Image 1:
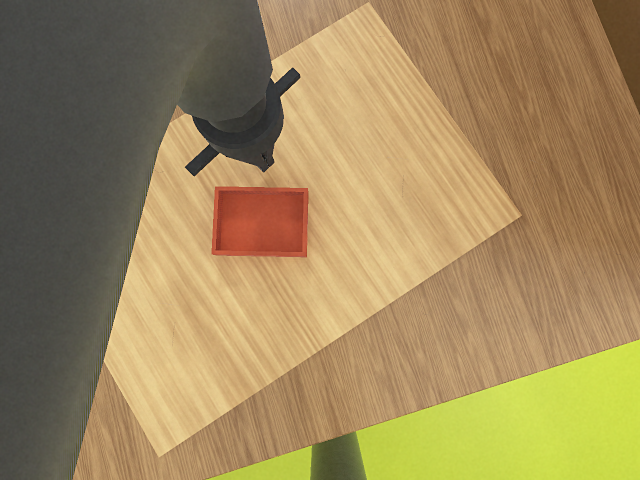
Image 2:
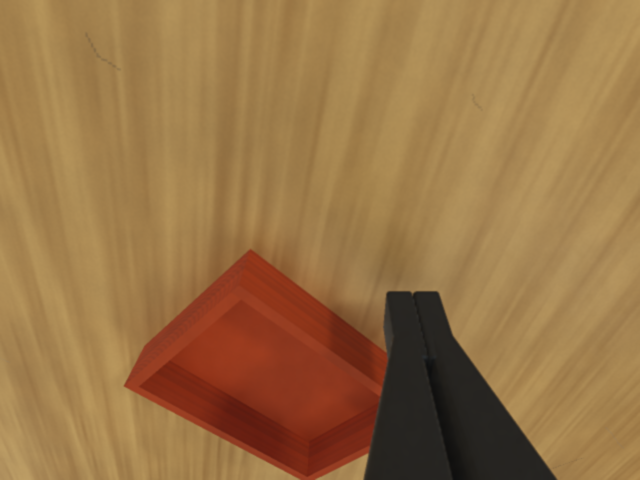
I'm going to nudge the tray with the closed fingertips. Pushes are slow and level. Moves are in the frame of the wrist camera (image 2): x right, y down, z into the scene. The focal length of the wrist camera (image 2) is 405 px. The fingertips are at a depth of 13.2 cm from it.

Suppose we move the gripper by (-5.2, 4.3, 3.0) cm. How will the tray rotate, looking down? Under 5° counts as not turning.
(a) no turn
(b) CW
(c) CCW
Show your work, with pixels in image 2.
The push goes from (410, 310) to (264, 404).
In image 2, it goes mostly left.
The center of mass is at (283, 375). Projected to the push's height, it's at (281, 392).
The push's line passes through the center of mass.
Pushing left, through the center of mass, slides it with almost no turn.
Answer: a
